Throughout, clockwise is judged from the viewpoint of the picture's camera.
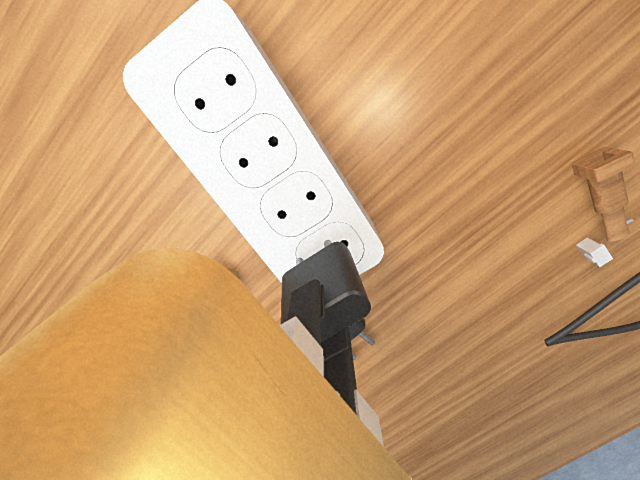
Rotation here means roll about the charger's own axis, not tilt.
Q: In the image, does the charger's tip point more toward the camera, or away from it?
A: Away

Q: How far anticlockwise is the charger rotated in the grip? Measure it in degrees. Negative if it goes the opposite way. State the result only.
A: 0
